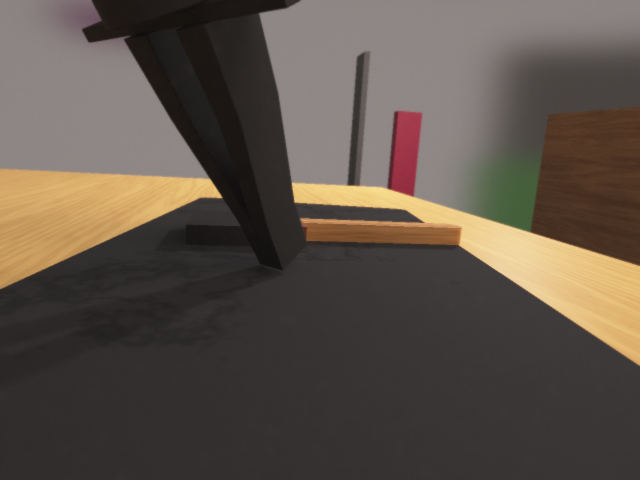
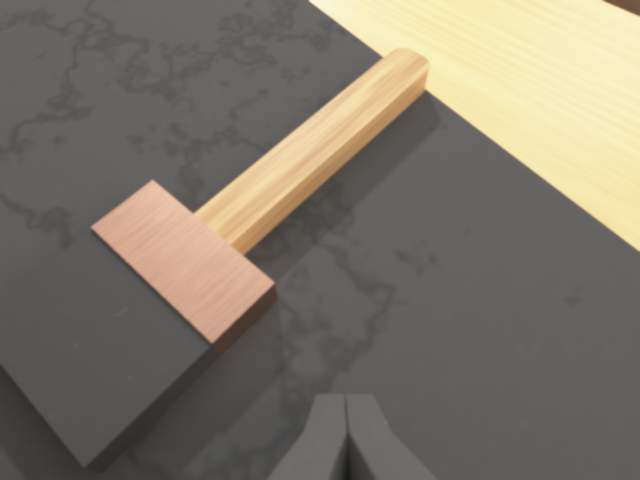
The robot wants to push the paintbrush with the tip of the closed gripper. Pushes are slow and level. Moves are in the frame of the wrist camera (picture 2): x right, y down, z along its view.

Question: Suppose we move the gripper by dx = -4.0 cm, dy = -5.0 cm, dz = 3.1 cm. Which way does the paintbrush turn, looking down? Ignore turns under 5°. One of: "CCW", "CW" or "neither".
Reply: neither

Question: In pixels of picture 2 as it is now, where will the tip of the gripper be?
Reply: [220, 250]
